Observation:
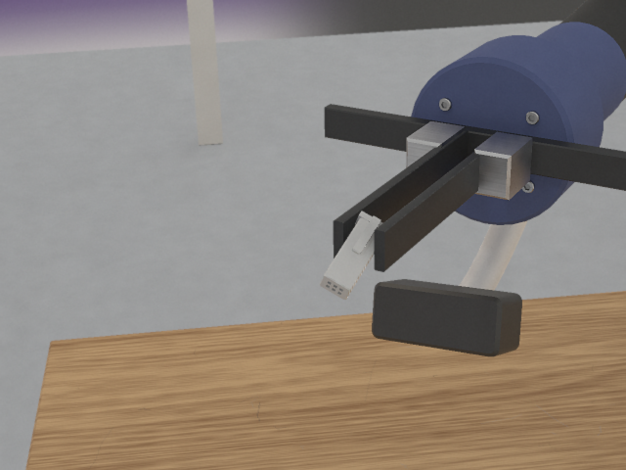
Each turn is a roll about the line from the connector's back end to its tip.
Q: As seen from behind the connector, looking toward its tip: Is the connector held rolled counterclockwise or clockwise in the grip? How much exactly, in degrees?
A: Counterclockwise, 28°
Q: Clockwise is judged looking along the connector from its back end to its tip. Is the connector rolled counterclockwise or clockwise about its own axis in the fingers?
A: Counterclockwise
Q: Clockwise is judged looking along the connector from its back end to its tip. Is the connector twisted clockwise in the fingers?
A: No
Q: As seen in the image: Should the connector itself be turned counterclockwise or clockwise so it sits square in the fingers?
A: Counterclockwise
